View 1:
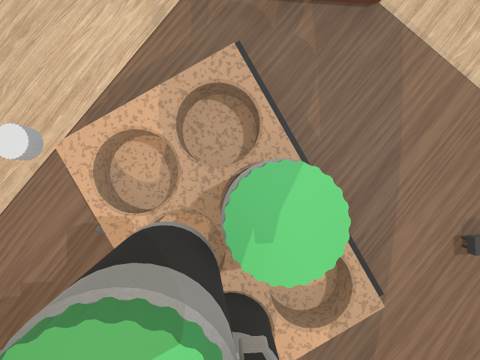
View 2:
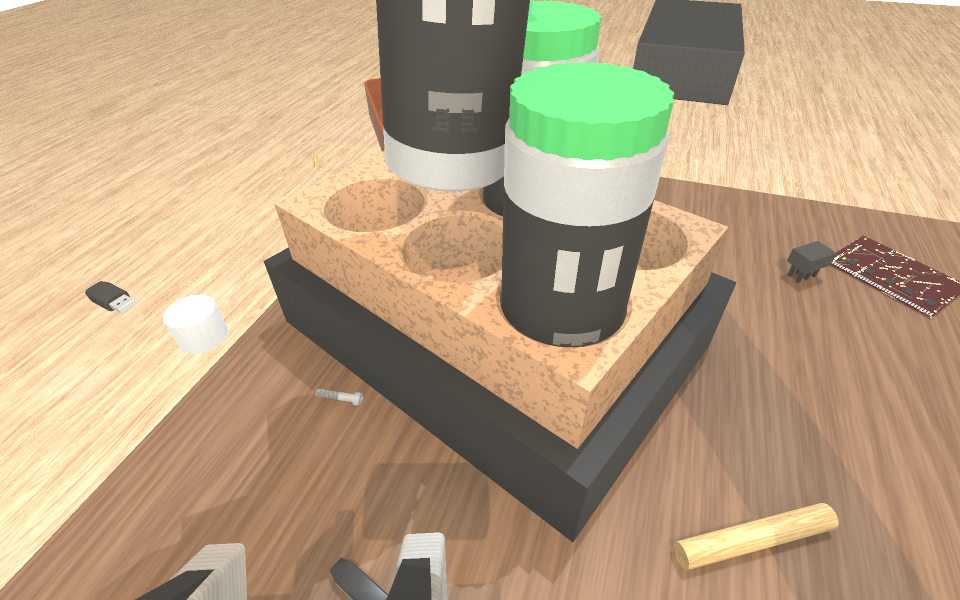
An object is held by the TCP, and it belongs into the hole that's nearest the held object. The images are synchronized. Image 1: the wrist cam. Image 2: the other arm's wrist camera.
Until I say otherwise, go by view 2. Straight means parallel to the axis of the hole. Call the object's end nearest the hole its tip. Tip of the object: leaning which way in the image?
Left
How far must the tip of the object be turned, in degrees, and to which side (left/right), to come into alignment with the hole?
5 degrees, right
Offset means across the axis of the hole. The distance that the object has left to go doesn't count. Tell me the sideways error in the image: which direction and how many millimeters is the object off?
Left, 2.4 mm
